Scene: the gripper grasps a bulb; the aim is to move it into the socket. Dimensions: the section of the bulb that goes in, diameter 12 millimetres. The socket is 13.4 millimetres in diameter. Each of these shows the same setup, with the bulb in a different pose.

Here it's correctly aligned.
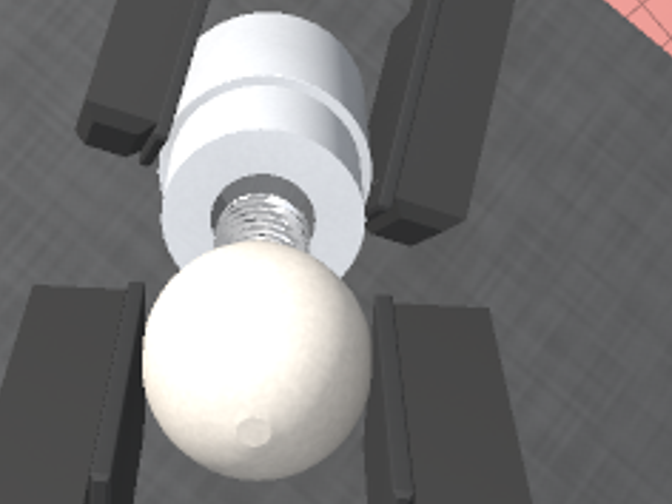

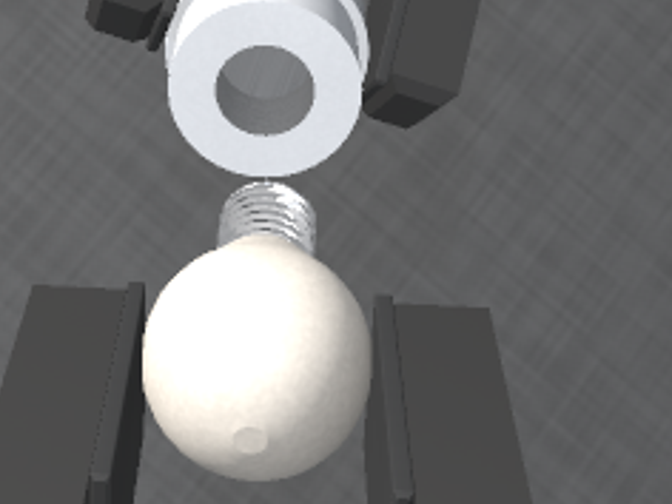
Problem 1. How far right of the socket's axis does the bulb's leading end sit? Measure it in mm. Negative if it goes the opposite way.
+1
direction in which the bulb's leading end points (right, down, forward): [0.08, -0.43, 0.90]

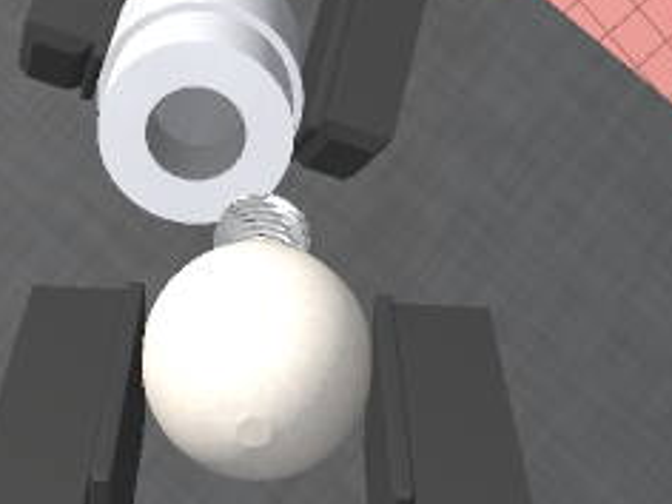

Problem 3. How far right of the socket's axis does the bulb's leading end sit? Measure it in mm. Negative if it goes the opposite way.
+9
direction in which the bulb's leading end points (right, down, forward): [0.05, -0.36, 0.93]

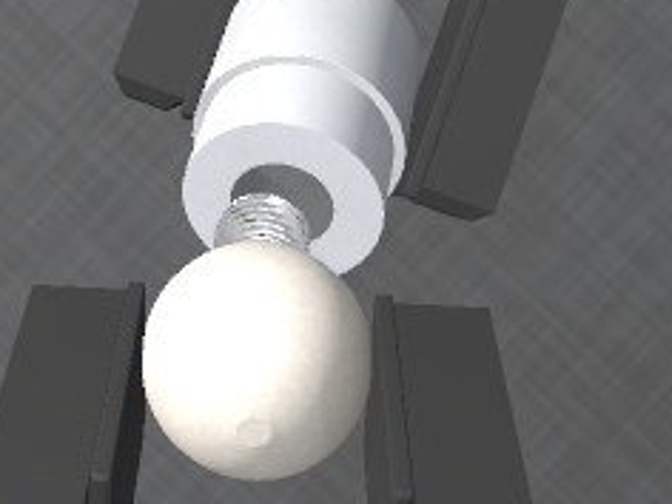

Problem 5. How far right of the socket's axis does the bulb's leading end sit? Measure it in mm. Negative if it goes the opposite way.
-2
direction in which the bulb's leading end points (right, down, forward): [0.05, -0.36, 0.93]

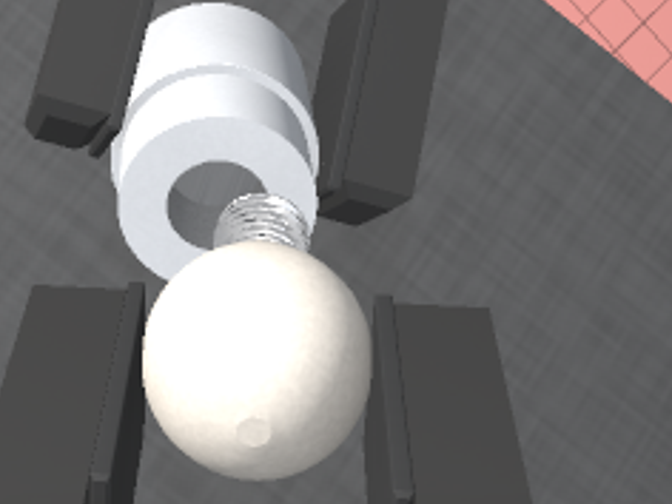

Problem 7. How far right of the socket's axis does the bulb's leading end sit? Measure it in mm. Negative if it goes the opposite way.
+5
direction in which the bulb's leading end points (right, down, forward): [0.05, -0.36, 0.93]

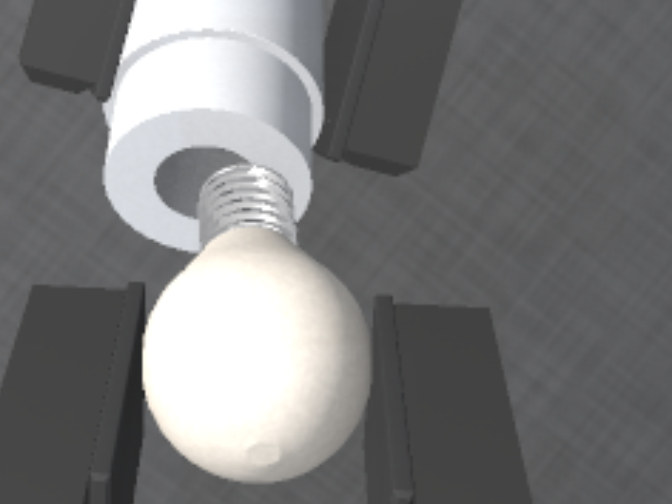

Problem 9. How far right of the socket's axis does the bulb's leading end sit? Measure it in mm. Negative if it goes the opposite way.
+5
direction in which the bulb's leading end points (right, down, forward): [-0.03, -0.55, 0.84]
